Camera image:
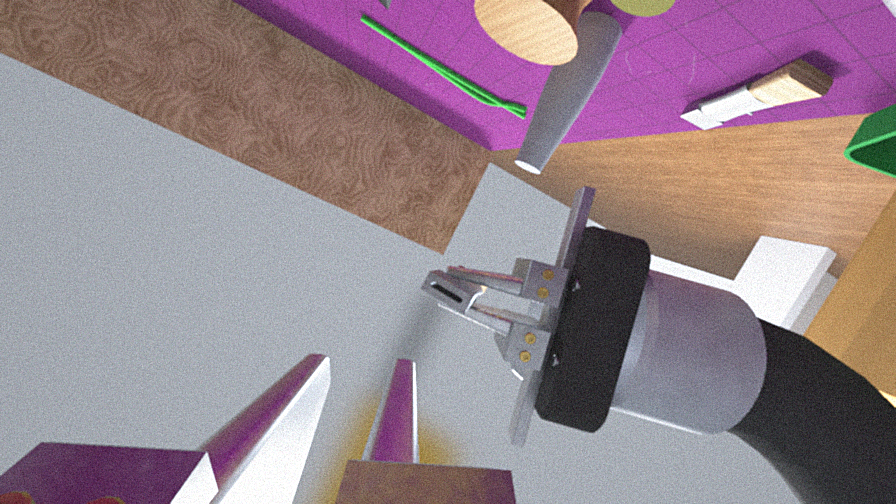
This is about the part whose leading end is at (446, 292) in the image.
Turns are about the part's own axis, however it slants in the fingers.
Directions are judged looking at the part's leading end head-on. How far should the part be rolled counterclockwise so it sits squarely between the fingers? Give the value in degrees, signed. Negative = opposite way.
14.1
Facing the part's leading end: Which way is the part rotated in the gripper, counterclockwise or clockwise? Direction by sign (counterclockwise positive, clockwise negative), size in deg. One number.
-14.1
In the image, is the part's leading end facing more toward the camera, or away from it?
toward
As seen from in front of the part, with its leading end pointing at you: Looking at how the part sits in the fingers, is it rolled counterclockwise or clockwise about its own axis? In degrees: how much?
clockwise, 14.1 degrees
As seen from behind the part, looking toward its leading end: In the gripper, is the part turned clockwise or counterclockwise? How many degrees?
counterclockwise, 14.1 degrees
